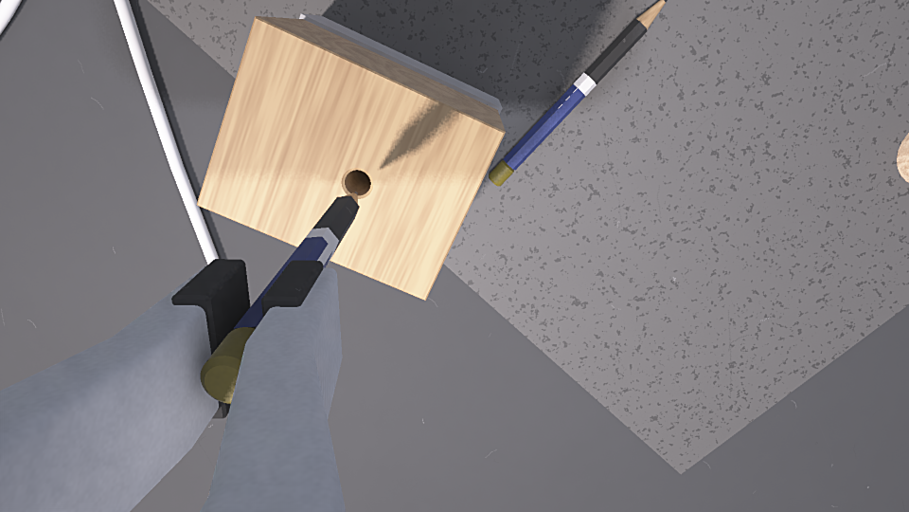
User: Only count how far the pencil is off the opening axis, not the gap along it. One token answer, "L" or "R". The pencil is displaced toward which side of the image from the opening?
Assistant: R
